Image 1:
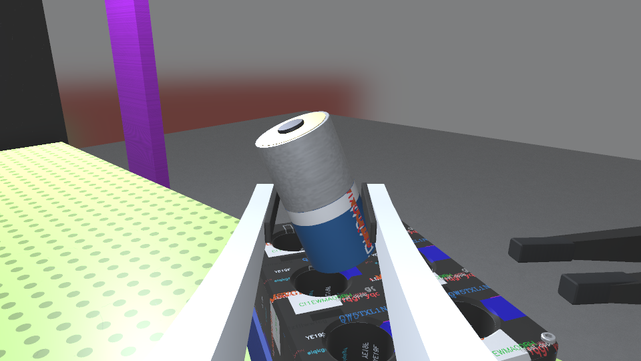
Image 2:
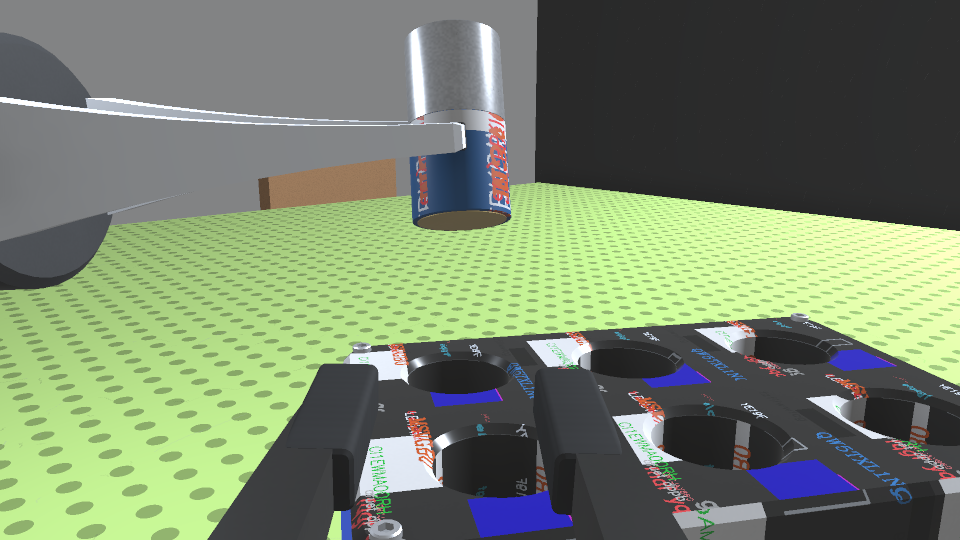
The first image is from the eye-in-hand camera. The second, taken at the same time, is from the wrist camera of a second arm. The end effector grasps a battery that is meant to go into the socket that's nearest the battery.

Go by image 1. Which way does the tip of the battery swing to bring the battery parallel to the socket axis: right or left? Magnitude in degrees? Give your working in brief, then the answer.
Tip at (343, 250)
50 mm back along its center line: (291, 128)
If it were straight, that would be at (345, 114)
The difference has a component of 52.2 px left
At about 3.04 px/mm, that's 52.2 / 3.04 = 17.2 mm
Its tail end leans asin(17.2 / 50) = 20° that way, so its tip points right
Final answer: left, 20 degrees
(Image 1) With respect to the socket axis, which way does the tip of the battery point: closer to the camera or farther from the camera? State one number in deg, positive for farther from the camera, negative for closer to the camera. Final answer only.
8
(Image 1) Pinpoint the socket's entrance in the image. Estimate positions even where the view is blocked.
(360, 339)
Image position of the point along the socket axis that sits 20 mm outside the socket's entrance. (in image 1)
(361, 295)
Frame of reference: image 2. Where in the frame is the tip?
(462, 221)
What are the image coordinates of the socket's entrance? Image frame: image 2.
(458, 371)
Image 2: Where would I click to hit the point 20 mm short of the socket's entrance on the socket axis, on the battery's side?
(457, 298)
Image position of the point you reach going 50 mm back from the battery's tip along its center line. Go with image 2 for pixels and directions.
(452, 41)
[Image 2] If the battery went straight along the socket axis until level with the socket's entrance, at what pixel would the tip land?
(463, 361)
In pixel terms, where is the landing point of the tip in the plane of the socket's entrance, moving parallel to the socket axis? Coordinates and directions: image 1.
(342, 338)
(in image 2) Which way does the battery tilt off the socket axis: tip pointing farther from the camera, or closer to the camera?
closer
